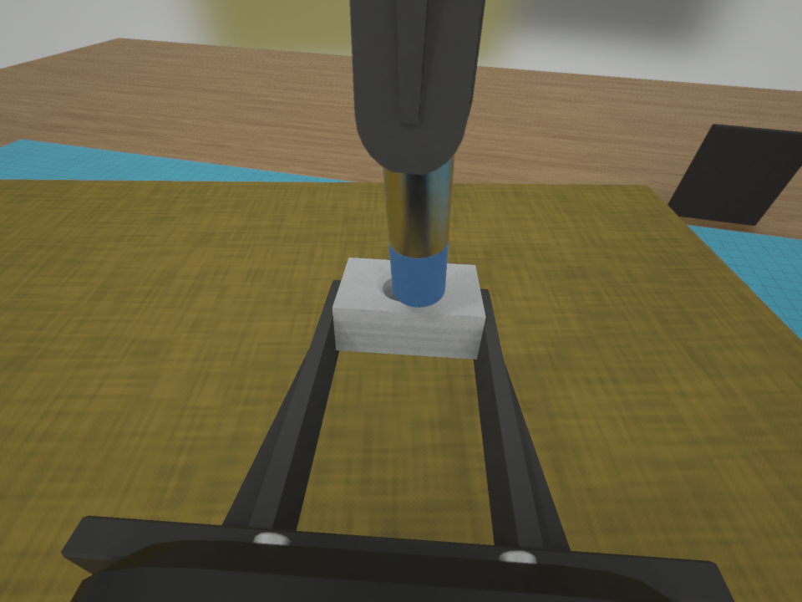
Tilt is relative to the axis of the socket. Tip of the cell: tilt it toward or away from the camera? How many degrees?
Toward, 12°
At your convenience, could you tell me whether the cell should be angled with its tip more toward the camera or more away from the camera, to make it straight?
Toward
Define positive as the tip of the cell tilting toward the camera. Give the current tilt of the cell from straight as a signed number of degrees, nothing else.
-12
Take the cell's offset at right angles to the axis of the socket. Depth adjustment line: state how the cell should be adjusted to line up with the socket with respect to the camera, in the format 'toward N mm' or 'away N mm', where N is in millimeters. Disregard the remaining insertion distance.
away 11.0 mm
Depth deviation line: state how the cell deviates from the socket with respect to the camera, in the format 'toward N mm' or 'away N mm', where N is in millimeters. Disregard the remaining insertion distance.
toward 11.0 mm
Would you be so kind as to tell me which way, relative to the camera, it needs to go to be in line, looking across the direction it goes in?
Away from the camera
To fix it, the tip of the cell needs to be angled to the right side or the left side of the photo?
It needs to be angled to the left side.
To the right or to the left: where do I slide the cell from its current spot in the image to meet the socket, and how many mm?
To the left, 3.1 mm
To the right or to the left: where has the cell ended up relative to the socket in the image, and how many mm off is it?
To the right, 3.1 mm
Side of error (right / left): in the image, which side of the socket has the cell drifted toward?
Right
